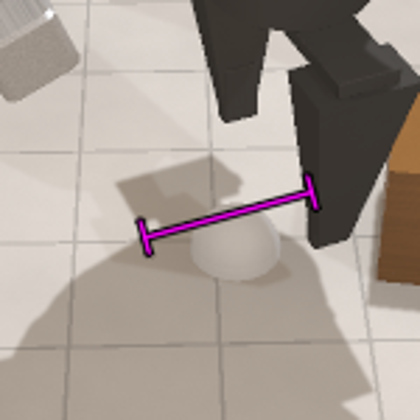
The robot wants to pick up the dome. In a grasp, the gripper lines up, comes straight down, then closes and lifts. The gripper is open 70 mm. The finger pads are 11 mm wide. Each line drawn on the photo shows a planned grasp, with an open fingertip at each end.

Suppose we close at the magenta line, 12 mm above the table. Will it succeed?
No
